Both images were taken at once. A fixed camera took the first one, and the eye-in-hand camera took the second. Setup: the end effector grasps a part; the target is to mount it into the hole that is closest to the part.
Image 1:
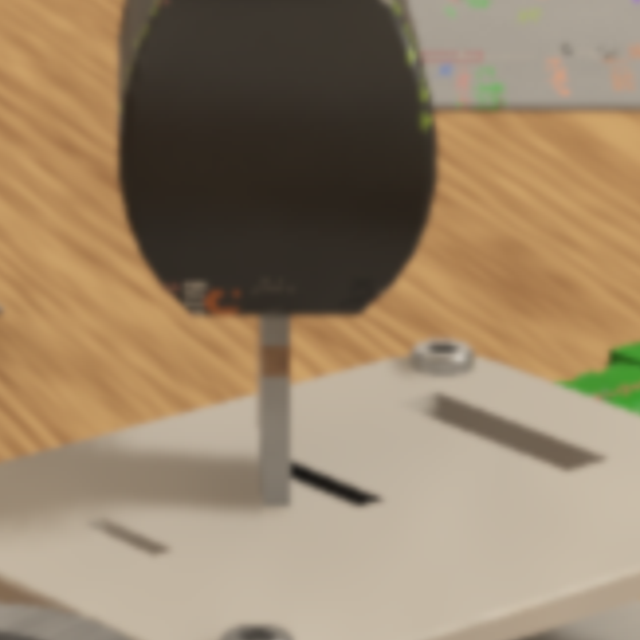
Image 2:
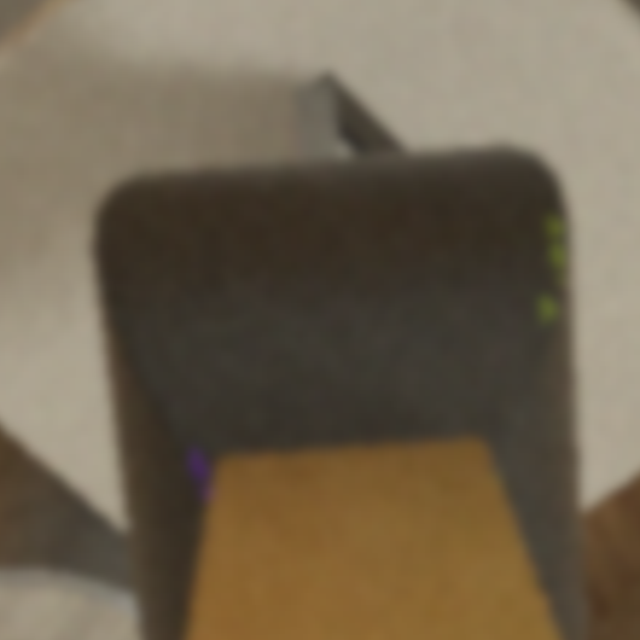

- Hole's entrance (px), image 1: [321, 482]
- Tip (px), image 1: [274, 480]
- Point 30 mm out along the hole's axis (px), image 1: [320, 163]
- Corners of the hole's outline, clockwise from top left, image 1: [258, 465], [284, 457], [385, 499], [358, 507]
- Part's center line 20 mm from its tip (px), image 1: [273, 269]
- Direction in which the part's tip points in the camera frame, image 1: [-0.02, 0.91, 0.42]
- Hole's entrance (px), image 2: [379, 149]
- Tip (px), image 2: [319, 164]
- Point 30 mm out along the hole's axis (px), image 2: [412, 399]
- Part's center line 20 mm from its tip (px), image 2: [334, 324]
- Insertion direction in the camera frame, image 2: [0.02, -0.43, 0.90]
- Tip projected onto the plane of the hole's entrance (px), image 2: [319, 161]
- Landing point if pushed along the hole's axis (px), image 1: [274, 485]
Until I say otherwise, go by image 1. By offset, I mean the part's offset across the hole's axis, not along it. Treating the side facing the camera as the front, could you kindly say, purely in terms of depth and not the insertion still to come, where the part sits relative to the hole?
In front of it
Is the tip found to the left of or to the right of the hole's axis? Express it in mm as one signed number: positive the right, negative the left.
-4.2
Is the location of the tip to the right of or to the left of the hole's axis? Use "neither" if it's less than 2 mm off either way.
Left
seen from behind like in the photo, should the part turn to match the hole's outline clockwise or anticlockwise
anticlockwise
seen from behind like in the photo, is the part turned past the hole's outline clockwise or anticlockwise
clockwise
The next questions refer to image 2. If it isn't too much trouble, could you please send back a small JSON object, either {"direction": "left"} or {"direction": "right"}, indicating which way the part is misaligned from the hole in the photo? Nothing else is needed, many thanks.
{"direction": "left"}
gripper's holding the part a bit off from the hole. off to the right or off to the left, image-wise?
to the left
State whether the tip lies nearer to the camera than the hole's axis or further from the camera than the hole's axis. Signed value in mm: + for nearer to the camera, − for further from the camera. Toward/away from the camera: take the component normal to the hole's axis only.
-0.5
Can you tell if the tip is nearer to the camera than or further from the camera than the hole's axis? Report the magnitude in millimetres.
0.5 mm further
